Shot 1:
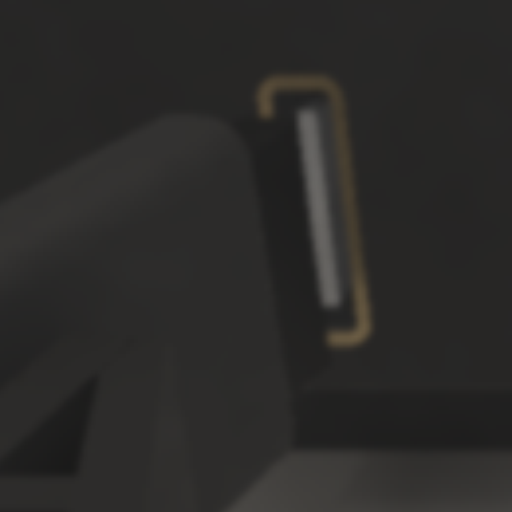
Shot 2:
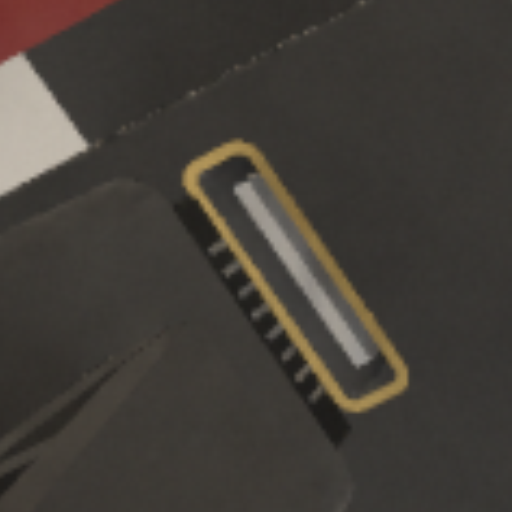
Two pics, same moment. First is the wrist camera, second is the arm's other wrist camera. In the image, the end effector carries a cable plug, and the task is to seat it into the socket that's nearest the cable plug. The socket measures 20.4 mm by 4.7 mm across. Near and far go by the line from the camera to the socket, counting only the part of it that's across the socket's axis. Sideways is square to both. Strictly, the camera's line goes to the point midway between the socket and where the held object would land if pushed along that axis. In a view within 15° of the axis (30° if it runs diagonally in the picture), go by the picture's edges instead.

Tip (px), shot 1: (289, 244)
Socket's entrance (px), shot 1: (315, 214)
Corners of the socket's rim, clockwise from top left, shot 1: (269, 88), (330, 88), (359, 333), (302, 333)
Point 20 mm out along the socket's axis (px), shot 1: (218, 312)
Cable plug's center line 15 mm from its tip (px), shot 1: (173, 331)
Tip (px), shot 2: (249, 328)
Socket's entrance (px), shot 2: (298, 279)
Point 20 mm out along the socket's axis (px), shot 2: (176, 386)
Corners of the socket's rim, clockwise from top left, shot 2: (192, 176), (244, 149), (401, 378), (350, 403)
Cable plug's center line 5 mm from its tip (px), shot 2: (227, 346)
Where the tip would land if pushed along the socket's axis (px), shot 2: (294, 288)
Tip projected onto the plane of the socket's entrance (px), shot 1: (324, 209)

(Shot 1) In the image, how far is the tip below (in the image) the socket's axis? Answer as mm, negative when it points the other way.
-0.4

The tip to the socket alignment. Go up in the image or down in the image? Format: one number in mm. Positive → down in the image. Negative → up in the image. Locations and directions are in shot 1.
0.4

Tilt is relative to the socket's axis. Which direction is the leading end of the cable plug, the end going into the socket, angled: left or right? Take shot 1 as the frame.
right

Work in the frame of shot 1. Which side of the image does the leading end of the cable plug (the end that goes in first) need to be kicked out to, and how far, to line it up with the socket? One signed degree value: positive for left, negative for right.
10°
